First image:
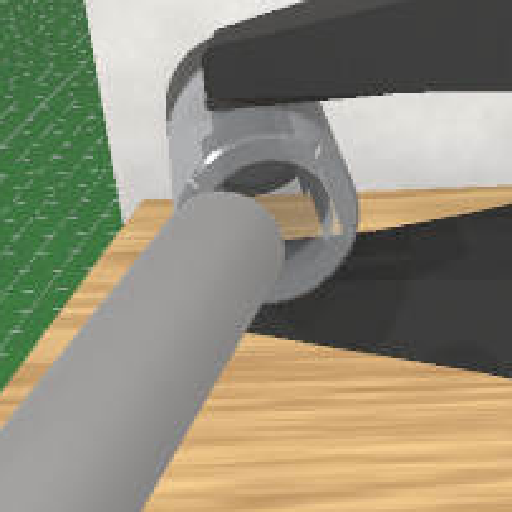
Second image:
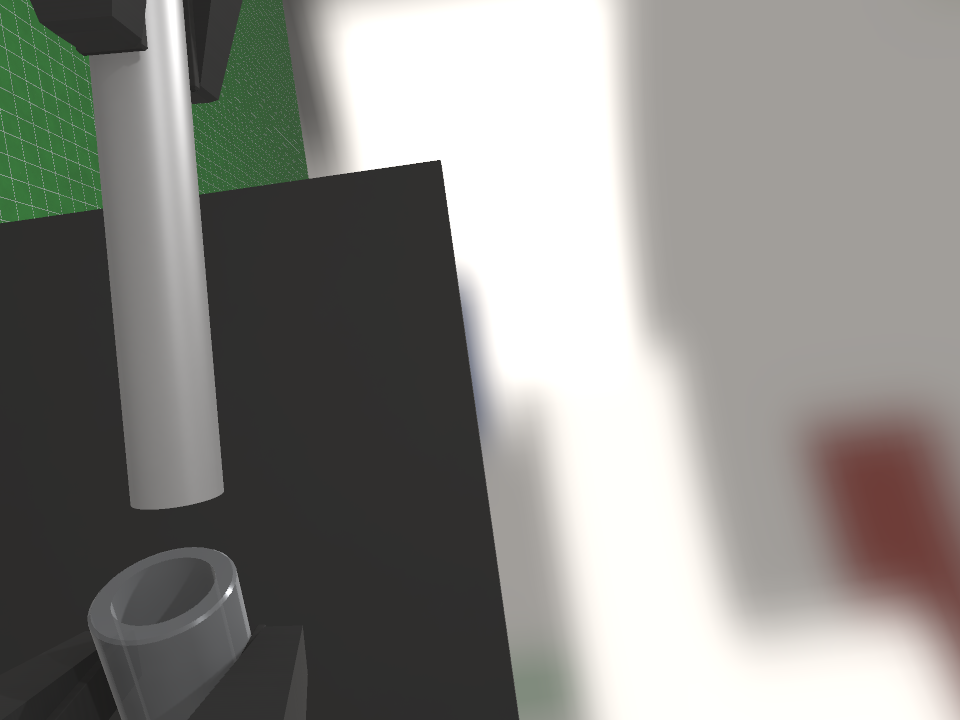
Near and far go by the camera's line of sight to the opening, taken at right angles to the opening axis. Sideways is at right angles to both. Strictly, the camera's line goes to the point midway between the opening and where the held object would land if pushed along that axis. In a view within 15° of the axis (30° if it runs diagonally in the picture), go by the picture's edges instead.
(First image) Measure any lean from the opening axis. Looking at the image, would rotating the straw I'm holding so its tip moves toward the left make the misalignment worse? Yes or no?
No
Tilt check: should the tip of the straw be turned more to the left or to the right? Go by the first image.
left
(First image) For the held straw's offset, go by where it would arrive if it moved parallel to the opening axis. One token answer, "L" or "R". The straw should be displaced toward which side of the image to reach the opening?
R
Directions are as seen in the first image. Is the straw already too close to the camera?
Yes
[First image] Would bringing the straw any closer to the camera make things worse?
Yes
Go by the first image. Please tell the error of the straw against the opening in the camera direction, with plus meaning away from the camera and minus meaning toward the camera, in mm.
-2.5 mm
